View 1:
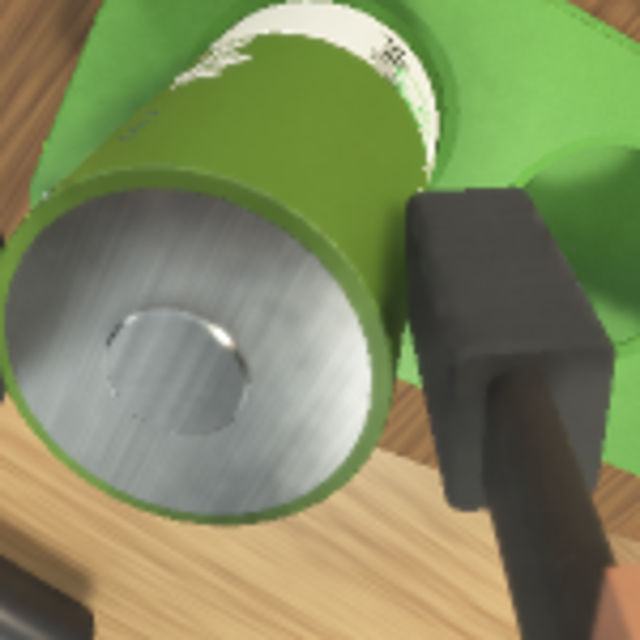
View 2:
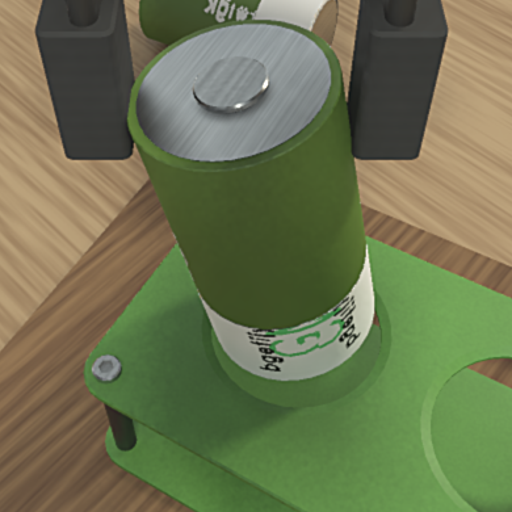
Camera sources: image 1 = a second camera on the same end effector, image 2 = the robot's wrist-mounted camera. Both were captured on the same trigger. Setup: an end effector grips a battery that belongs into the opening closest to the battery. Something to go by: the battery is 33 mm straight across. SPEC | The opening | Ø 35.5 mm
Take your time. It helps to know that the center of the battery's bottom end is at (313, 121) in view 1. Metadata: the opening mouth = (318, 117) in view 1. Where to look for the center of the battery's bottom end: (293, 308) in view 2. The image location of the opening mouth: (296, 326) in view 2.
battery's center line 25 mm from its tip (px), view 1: (274, 191)
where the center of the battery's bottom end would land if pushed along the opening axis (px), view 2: (292, 321)
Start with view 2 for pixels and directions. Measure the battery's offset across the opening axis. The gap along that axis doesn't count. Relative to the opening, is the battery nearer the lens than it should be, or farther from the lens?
Farther
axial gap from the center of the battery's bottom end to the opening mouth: 5.3 mm
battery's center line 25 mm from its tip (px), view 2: (272, 233)
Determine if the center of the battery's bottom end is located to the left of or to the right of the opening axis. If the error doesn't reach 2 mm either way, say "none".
none
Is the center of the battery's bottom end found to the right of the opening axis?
no
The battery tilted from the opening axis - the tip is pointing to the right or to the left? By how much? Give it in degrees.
11° right
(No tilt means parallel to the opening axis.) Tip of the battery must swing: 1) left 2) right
1
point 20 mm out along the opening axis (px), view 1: (324, 168)
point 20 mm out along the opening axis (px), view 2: (301, 271)
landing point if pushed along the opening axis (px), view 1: (312, 109)
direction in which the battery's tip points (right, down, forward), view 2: [0.19, 0.64, 0.74]
